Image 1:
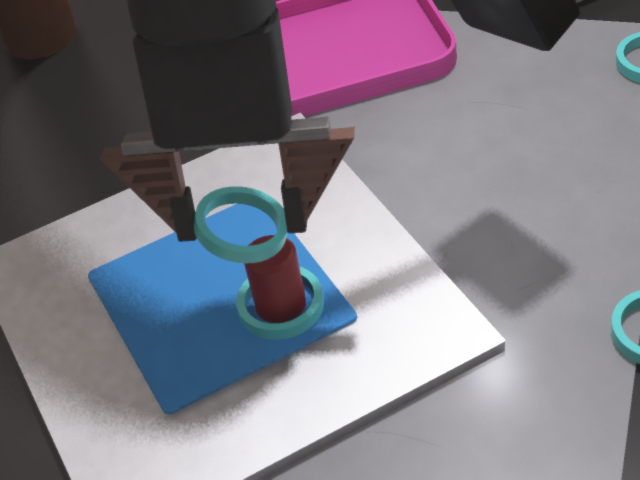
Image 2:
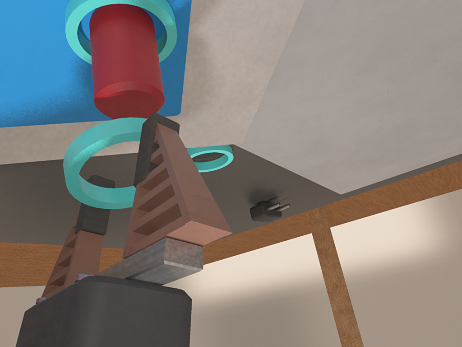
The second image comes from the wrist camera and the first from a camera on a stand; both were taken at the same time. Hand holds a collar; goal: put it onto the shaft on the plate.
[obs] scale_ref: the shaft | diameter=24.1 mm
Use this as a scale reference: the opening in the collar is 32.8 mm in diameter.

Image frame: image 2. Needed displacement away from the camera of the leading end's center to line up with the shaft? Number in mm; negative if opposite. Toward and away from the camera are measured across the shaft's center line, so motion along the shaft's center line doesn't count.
-9.4

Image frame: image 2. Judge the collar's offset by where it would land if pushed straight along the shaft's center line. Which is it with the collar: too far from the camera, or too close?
Too far from the camera, 9.4 mm.

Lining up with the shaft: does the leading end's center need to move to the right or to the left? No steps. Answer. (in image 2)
right

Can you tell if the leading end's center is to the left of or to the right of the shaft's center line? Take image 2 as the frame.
left

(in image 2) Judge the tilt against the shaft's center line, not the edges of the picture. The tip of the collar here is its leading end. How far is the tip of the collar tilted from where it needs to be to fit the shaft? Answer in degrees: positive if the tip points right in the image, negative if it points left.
-7°

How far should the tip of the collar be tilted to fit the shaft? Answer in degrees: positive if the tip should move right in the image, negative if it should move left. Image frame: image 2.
+7°

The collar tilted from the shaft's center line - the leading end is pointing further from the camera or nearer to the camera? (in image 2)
further

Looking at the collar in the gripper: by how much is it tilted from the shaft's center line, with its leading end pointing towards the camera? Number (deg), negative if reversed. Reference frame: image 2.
-16
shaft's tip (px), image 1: [268, 251]
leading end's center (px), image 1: [240, 229]
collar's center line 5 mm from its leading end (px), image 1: [241, 221]
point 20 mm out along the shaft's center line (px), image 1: [261, 219]
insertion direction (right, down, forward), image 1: [0.12, 0.69, 0.71]
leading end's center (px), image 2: [125, 159]
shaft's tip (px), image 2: [130, 107]
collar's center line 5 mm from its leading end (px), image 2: [127, 170]
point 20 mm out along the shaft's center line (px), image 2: [136, 158]
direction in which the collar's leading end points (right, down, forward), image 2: [-0.35, -0.76, 0.54]
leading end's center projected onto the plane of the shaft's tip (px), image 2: [121, 121]
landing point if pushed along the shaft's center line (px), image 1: [246, 254]
